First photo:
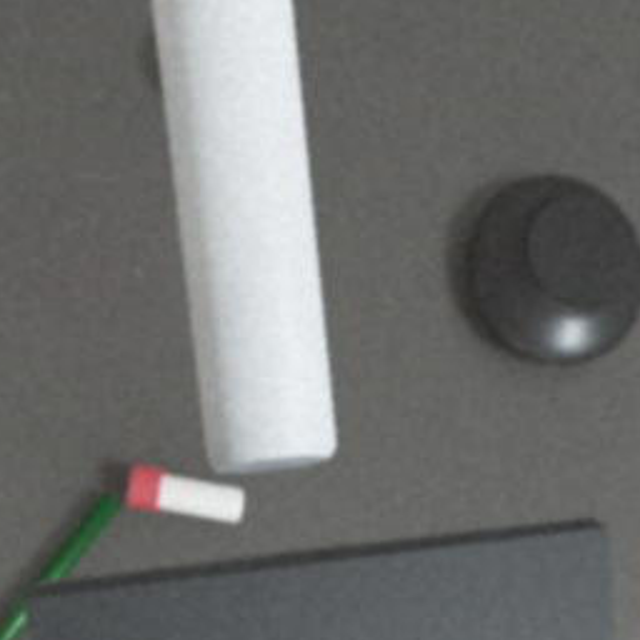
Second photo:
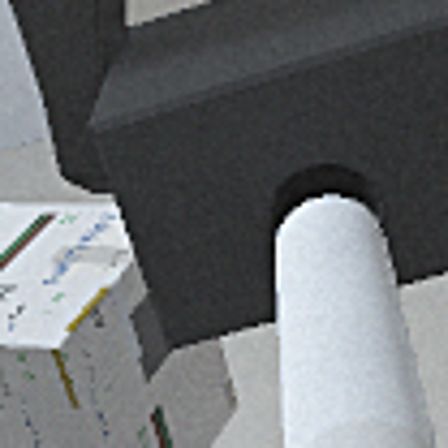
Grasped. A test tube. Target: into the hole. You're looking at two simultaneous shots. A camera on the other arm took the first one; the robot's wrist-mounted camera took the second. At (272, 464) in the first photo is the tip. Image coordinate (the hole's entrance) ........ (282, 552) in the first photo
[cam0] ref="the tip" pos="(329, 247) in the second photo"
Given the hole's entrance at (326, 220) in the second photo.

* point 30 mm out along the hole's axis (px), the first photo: (244, 214)
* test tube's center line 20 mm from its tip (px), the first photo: (247, 236)
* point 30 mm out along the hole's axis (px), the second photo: (342, 325)
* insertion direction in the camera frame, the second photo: [0.00, -0.51, 0.86]
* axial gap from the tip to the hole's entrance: 8.2 mm
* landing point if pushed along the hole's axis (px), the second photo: (326, 222)
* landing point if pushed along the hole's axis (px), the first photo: (282, 552)

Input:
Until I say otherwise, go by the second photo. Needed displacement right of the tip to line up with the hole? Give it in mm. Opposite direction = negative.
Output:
0.1
